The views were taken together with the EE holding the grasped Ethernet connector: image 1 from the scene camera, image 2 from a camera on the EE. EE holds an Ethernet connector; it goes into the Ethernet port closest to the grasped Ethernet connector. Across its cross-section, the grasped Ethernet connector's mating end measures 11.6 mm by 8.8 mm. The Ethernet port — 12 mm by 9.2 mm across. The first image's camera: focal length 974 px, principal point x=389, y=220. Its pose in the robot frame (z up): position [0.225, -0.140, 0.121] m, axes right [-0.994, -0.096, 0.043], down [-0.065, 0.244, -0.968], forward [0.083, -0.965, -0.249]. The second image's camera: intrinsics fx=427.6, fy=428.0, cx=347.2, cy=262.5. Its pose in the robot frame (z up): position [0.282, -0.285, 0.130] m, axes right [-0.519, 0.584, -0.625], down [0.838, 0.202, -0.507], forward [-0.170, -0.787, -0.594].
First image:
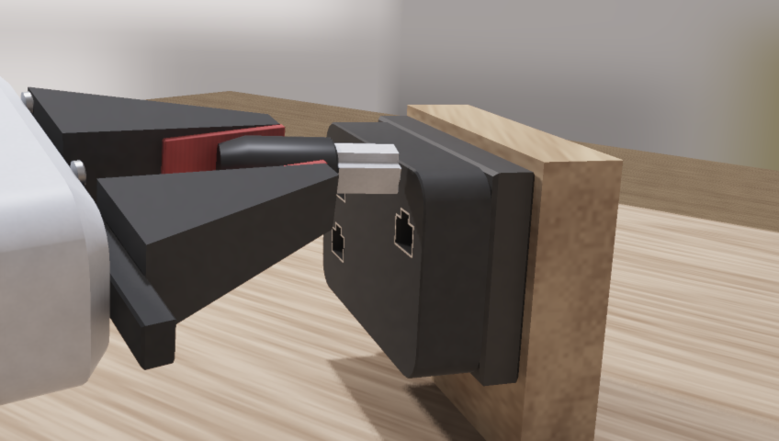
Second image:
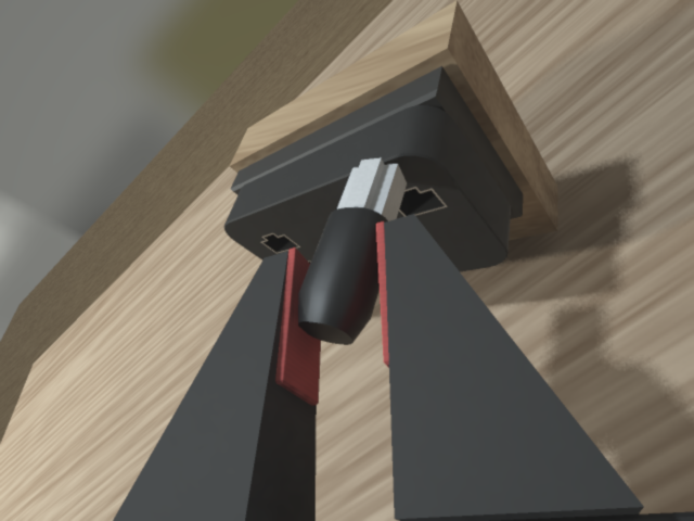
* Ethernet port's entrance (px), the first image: x=404, y=235
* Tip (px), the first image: x=393, y=170
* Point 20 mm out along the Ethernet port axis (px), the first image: x=323, y=239
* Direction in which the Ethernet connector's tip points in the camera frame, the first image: [0.96, 0.00, 0.27]
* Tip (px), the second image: x=380, y=174
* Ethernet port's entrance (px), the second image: x=418, y=203
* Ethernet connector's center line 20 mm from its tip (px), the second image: x=356, y=244
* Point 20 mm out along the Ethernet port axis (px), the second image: x=405, y=268
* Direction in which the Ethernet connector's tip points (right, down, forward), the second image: [0.29, -0.84, 0.45]
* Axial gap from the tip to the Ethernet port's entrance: 3.3 mm
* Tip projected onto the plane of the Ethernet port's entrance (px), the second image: x=382, y=164
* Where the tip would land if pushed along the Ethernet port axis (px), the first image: x=407, y=169
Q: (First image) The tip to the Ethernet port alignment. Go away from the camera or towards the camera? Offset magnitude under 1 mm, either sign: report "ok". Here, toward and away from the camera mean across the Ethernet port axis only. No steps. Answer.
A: Away
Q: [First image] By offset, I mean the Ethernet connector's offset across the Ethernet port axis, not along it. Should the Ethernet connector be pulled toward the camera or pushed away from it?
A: pushed
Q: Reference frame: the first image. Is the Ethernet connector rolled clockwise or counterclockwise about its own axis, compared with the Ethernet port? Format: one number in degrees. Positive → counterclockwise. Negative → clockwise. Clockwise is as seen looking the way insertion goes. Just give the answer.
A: -15
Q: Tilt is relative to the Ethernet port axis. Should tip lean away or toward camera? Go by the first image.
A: away
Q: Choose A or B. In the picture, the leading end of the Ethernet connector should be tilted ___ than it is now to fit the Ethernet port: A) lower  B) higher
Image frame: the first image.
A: B
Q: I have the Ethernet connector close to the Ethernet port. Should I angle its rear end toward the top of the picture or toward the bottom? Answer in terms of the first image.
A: Bottom
